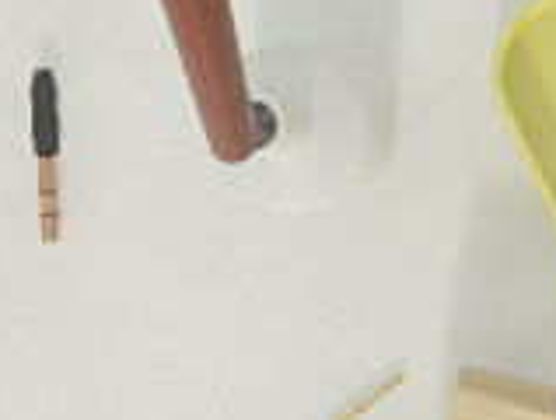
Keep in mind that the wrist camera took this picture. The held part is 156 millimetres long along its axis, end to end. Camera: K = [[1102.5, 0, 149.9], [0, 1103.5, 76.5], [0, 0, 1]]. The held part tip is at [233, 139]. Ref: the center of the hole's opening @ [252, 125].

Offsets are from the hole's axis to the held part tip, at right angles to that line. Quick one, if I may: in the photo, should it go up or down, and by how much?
Up, 4 mm
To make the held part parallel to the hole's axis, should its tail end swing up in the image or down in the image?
Down
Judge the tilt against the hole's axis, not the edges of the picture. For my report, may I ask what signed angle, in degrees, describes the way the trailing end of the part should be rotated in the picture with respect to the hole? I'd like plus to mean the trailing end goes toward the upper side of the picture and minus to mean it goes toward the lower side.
-19°
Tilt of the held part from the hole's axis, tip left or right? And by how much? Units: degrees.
9 degrees left
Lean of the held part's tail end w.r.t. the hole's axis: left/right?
Right
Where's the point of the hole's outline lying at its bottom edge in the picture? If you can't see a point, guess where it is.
[252, 151]
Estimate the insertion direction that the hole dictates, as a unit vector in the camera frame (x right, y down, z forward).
[0.33, 0.06, 0.94]
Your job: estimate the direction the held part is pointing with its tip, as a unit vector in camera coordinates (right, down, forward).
[0.16, 0.38, 0.91]
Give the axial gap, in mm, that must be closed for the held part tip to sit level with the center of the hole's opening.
Can't tell exactly when looking along the axis: probably 10 to 38 mm. A look from the side would help.
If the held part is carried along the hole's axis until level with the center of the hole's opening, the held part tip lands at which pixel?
[267, 140]
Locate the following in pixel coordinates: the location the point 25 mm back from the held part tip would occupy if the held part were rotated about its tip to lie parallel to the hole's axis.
[199, 139]
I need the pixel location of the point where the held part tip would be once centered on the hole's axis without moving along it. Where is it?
[216, 122]
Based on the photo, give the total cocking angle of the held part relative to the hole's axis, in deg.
21
